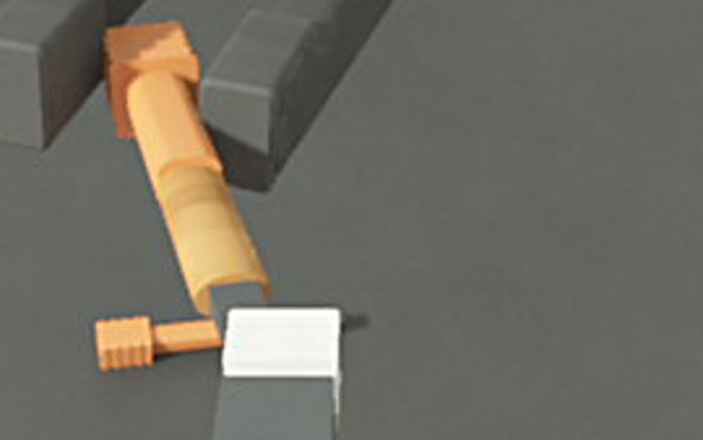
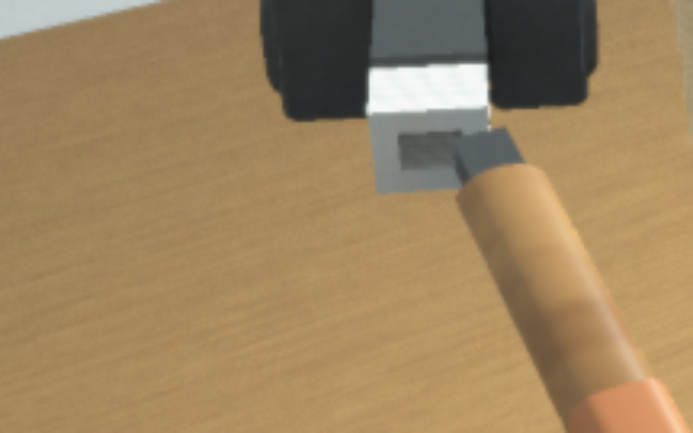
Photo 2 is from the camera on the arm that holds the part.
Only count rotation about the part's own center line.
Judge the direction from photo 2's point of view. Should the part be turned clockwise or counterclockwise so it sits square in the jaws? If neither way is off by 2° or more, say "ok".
Counterclockwise
